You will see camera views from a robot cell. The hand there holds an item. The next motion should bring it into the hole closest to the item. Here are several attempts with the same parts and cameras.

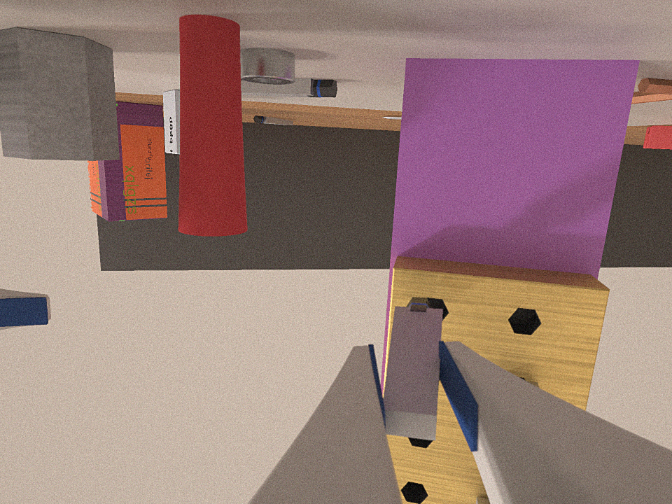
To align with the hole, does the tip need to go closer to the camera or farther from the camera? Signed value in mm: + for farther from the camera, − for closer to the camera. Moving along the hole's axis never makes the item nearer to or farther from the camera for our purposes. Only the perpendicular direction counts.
3.5
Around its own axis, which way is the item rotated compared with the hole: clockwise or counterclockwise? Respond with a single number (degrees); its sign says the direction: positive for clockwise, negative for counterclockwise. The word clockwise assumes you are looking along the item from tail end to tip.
-3
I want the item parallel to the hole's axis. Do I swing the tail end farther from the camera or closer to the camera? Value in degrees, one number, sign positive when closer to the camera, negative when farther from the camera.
0
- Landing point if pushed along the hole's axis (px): (420, 298)
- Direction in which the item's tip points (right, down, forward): [0.21, -0.22, 0.95]

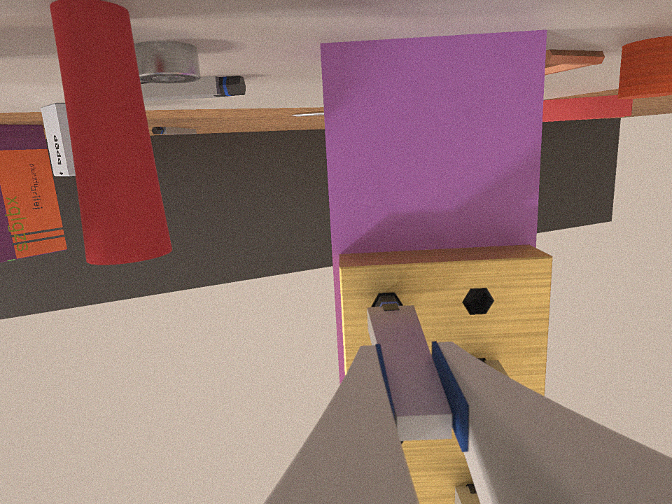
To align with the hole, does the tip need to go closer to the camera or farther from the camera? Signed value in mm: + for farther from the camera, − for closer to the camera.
0.0
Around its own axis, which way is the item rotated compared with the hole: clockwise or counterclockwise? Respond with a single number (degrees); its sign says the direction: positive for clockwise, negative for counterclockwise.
0
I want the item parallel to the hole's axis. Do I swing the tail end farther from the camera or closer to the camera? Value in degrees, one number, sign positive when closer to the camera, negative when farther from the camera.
0
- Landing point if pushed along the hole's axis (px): (387, 305)
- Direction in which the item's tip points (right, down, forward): [0.01, -0.23, 0.97]

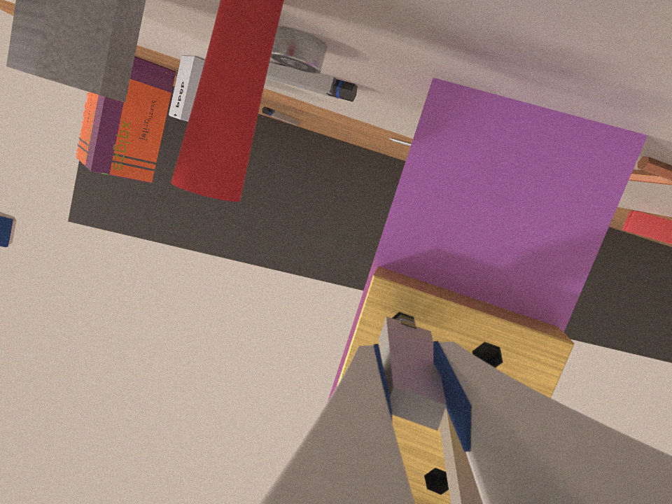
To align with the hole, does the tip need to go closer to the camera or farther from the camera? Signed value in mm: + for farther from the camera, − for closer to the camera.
1.7
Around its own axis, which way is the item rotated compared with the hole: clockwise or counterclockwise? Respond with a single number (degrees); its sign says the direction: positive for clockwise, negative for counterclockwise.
-1
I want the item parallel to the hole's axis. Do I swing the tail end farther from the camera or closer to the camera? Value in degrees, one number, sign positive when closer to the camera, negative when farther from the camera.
-5
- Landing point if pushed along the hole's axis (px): (404, 321)
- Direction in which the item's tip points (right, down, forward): [0.12, -0.06, 0.99]

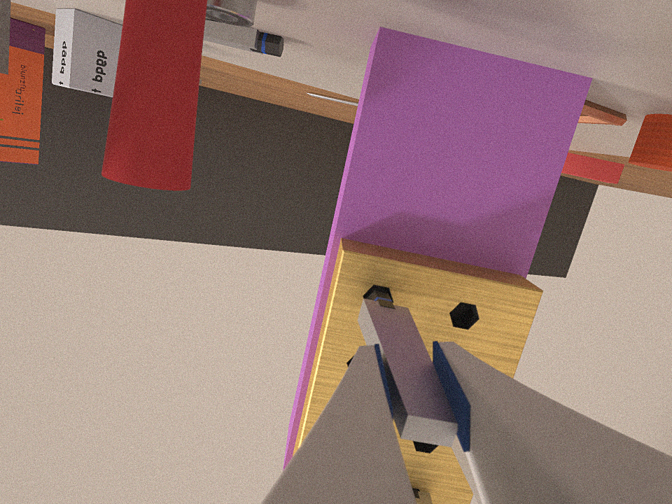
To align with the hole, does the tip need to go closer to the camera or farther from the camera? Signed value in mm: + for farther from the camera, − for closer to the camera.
-0.2
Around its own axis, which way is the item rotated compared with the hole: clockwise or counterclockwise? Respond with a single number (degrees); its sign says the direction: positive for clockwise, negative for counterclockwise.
1
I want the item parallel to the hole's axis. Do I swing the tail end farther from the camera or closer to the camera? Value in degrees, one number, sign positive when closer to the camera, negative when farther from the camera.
2
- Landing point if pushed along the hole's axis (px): (377, 299)
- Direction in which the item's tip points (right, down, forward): [-0.06, -0.26, 0.96]
